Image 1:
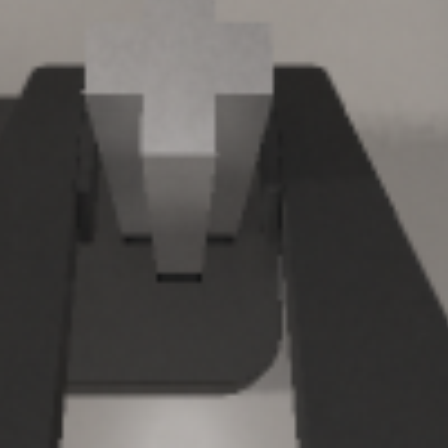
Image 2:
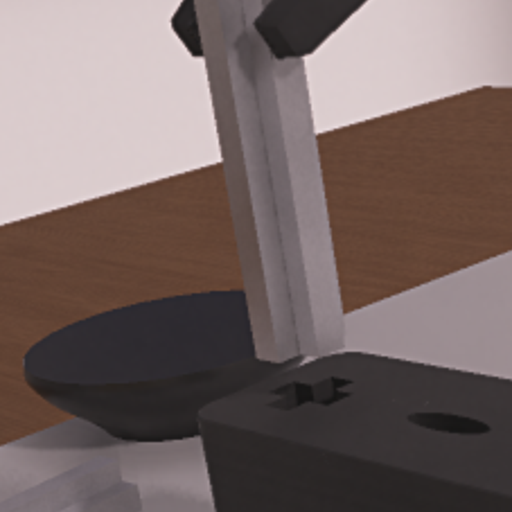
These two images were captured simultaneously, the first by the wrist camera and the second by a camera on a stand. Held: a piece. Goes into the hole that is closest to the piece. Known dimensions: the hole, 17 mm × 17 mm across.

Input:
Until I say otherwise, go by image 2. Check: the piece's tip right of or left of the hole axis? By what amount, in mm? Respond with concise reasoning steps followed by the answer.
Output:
Tip at [302, 347], hole at [310, 393]
Gap along the axis ≈ 9.2 mm
Pushed straight in, it lands at [309, 393]
Its miss has a component of 0.3 px left
Scale that way ≈ 5.32 px/mm
Offset = 0.3 / 5.32 = 0.1 mm
Answer: 0.1 mm left
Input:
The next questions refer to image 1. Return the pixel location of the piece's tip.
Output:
[179, 211]
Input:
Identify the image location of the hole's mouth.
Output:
[179, 221]
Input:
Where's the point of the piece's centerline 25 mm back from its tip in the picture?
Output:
[179, 179]
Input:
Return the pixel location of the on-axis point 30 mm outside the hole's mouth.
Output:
[179, 185]
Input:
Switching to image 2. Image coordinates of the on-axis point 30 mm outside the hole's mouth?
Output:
[284, 238]
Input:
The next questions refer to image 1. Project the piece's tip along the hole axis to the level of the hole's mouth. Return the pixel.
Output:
[179, 221]
